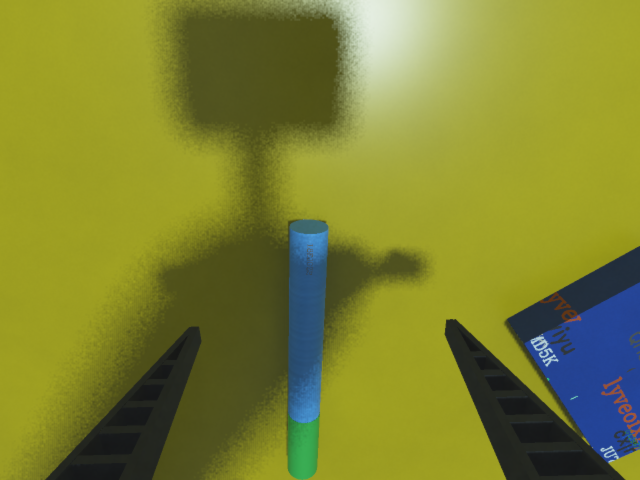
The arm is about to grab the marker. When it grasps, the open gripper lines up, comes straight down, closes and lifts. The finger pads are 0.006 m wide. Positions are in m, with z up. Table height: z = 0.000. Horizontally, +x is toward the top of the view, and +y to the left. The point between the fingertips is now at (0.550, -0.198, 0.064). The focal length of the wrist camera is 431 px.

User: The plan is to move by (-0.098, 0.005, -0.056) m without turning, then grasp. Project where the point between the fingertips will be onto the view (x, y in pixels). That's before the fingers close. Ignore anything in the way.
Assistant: (310, 425)

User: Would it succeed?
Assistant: Yes
